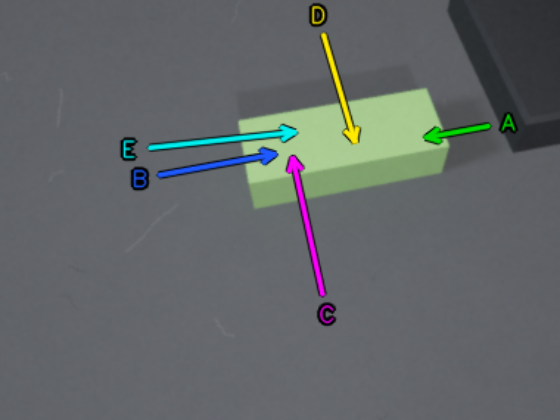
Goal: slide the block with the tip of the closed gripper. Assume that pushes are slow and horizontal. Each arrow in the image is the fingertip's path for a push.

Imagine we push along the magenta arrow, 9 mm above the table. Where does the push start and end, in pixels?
From (322, 294) to (292, 158)

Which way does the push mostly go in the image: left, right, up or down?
up

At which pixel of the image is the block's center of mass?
(342, 147)

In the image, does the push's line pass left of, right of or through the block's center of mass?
Left of it

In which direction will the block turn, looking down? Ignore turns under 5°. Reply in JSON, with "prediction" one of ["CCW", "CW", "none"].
{"prediction": "CW"}
